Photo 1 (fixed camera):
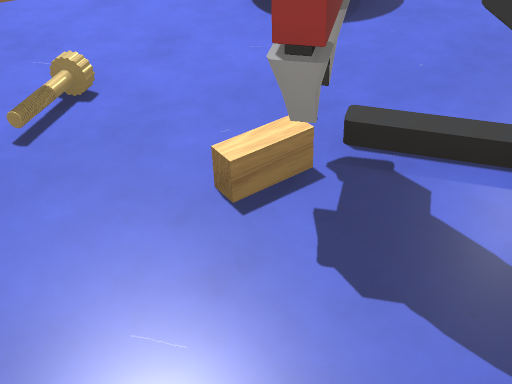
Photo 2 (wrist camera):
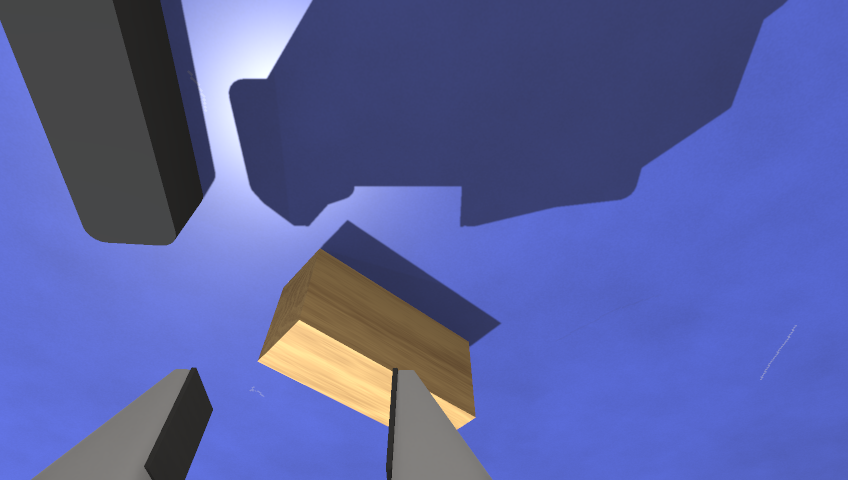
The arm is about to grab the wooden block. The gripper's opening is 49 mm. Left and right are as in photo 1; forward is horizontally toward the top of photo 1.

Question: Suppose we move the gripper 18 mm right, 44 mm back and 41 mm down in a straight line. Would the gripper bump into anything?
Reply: No.
